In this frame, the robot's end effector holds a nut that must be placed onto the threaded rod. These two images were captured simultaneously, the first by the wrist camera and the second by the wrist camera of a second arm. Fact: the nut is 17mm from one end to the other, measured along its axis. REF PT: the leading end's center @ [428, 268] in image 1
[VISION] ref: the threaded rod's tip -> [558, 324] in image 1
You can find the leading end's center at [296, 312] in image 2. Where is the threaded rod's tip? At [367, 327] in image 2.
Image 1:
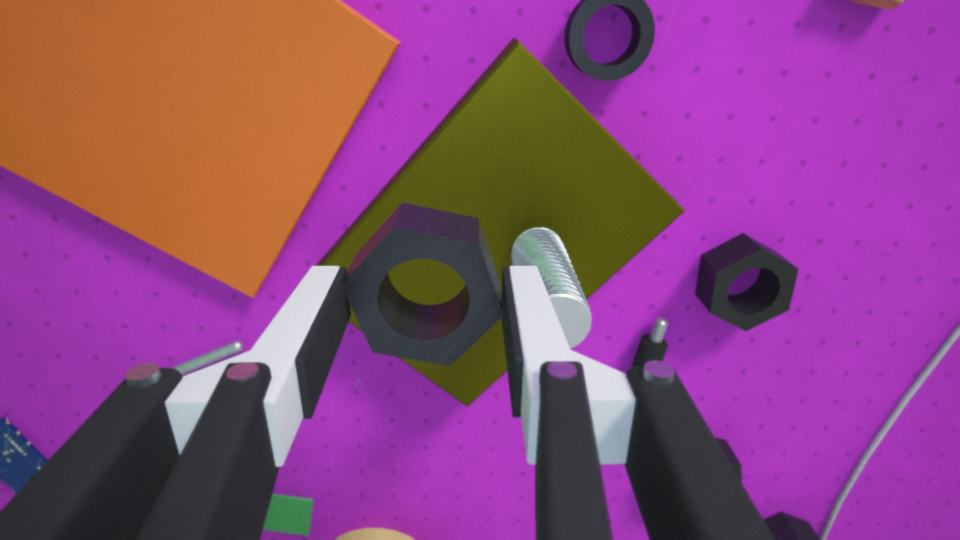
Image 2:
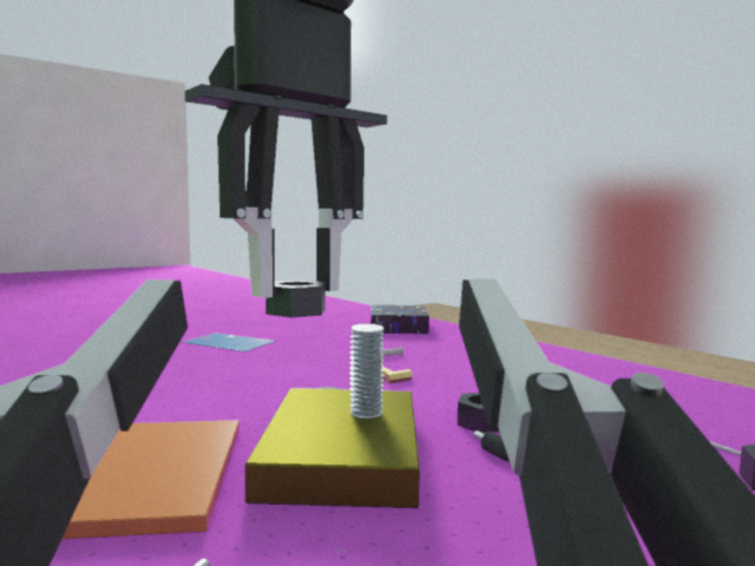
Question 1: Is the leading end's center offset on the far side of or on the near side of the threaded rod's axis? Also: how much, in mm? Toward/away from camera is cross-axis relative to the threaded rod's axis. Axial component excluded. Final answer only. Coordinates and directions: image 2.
3.1 mm to the near side
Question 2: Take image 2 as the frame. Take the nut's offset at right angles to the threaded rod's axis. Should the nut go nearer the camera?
No
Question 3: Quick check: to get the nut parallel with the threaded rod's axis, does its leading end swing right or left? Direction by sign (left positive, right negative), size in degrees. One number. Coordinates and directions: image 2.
0
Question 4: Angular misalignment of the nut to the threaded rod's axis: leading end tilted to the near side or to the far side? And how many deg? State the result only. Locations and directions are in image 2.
0 deg
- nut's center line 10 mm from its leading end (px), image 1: [425, 286]
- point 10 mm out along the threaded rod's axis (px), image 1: [564, 343]
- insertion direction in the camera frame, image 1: [-0.02, -0.42, 0.91]
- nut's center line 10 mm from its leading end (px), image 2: [296, 295]
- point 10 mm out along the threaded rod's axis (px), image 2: [367, 311]
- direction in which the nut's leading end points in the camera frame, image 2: [-0.01, 0.99, 0.12]
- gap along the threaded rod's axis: 9.7 mm
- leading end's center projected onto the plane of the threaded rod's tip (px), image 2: [296, 328]
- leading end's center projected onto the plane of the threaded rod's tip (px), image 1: [430, 253]
